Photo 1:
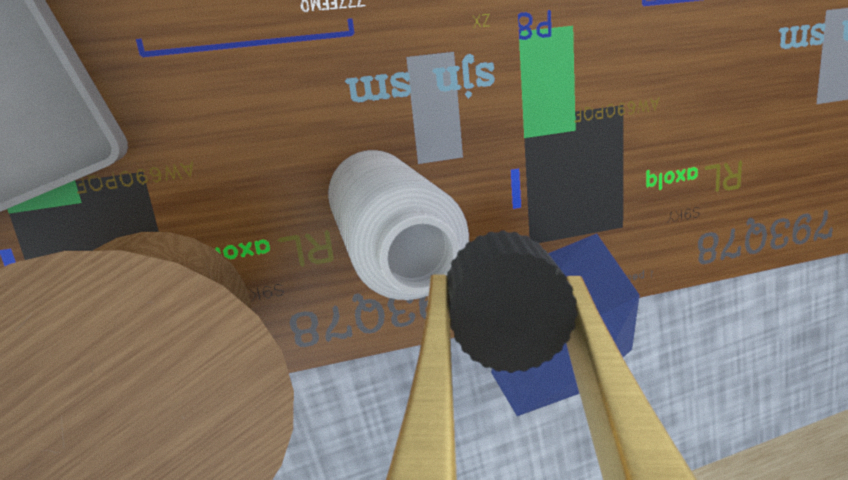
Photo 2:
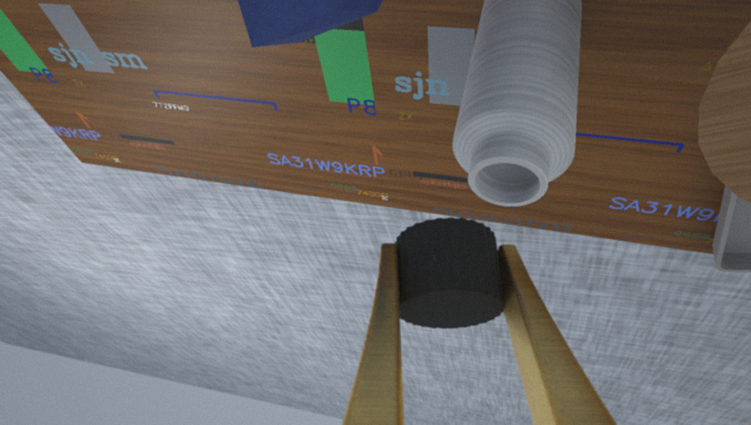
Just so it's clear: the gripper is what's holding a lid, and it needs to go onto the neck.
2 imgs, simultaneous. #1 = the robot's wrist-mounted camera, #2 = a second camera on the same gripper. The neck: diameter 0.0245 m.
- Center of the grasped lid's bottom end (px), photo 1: (501,284)
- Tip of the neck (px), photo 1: (420,256)
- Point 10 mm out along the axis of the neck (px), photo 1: (429,267)
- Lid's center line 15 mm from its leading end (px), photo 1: (509,305)
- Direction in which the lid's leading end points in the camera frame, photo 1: [0.00, -0.25, 0.97]
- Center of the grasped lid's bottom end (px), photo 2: (444,242)
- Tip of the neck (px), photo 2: (506,184)
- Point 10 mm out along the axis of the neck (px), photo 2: (503,209)
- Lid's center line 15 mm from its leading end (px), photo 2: (448,291)
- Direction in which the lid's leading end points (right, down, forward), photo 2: [0.01, -0.85, 0.52]
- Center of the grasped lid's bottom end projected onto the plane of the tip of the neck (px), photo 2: (459,173)
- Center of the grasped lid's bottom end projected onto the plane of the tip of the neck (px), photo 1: (469,254)

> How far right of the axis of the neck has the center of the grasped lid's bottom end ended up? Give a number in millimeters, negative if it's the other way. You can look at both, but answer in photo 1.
15.2

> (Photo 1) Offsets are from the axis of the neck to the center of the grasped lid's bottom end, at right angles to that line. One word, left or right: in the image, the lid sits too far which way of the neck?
right

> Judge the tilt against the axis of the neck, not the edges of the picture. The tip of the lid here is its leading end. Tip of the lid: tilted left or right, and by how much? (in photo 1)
Right by 14°

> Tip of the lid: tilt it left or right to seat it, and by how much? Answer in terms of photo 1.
Left by 14°
